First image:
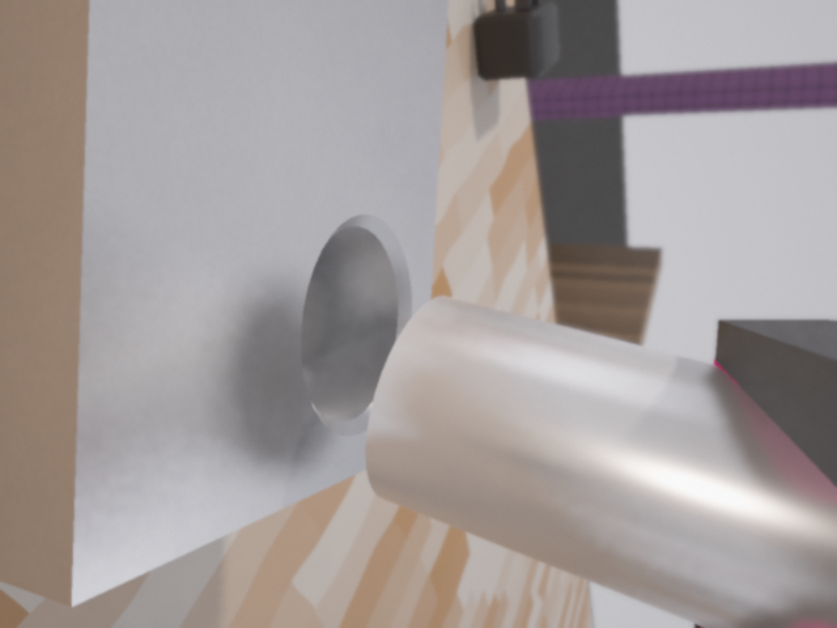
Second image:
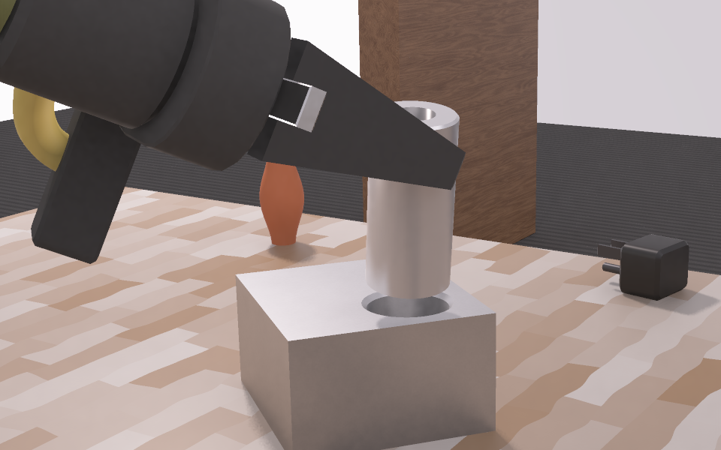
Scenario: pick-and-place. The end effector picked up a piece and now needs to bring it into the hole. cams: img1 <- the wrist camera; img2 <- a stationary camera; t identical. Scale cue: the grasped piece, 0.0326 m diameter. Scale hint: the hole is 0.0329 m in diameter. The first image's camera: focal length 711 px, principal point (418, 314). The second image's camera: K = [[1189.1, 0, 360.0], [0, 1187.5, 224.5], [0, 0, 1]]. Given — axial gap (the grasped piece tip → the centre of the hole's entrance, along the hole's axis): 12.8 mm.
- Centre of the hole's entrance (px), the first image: (364, 325)
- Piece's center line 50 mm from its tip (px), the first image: (768, 510)
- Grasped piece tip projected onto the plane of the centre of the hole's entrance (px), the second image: (408, 310)
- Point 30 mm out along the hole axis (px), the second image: (406, 229)
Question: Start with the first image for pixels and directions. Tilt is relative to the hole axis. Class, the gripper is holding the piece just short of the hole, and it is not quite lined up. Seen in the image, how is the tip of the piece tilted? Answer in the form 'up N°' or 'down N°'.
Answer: up 9°
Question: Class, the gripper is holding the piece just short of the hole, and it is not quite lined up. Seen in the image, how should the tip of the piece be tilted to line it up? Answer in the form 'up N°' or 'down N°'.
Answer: down 9°
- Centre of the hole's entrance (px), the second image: (407, 302)
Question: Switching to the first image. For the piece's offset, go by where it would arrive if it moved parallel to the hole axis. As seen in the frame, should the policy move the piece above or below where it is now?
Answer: Above
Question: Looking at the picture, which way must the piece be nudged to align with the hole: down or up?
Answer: Up
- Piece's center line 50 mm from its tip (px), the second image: (412, 157)
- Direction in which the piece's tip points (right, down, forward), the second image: [-0.02, 0.92, 0.40]
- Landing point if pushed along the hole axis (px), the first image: (350, 387)
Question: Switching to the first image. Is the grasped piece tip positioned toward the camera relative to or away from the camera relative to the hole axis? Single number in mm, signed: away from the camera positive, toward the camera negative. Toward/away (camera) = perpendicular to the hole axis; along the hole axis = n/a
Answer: -2
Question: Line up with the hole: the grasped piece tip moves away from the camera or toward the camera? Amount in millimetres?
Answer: Away, 2 mm
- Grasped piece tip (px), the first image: (421, 397)
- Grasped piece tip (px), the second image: (407, 279)
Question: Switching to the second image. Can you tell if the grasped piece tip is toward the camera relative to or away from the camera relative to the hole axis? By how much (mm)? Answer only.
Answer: Toward, 11 mm
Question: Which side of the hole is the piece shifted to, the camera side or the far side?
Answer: The camera side, 11 mm.
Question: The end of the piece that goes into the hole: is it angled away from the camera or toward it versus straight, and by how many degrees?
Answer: Away from the camera, 9°
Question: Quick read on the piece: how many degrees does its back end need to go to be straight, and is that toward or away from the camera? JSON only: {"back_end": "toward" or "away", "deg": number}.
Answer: {"back_end": "away", "deg": 9}
